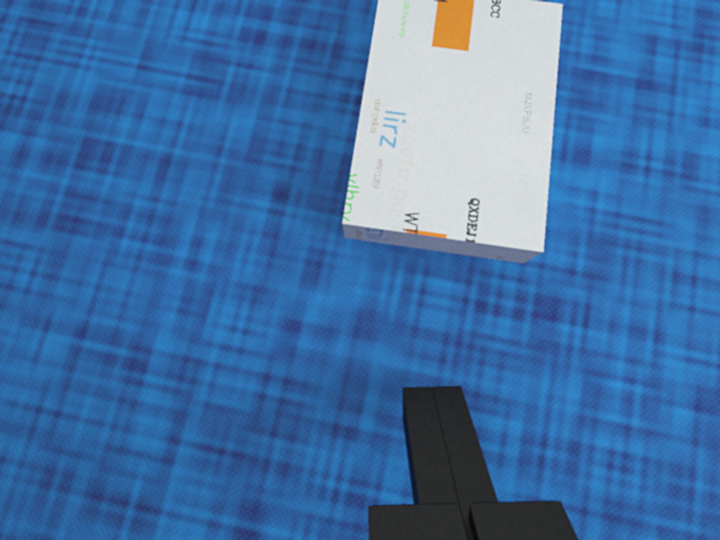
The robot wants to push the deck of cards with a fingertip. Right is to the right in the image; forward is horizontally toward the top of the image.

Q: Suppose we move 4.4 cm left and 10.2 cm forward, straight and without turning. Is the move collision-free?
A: No
